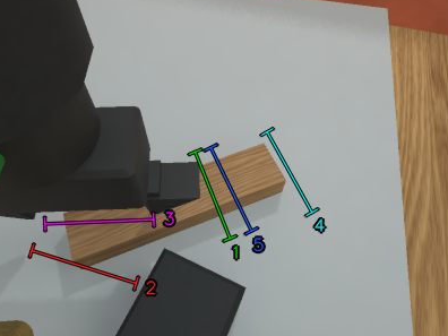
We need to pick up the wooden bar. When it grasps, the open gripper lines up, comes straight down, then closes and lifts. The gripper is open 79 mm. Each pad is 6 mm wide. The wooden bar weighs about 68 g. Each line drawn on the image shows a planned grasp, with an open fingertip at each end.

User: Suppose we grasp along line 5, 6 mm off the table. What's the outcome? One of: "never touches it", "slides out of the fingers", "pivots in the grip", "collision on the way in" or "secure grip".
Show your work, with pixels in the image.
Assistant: Open fingertips: (210, 147) and (251, 231)
Way in: clear.
The fingers overlap it by 14 mm from their tips.
Width at the pads: 36 mm
Once gripped, the pads press on it head-on.
Weight: about 68 g
Center of mass: (178, 202), 42 mm horizontally from the middle of where it's gripped
The pads can hold that.
Answer: secure grip
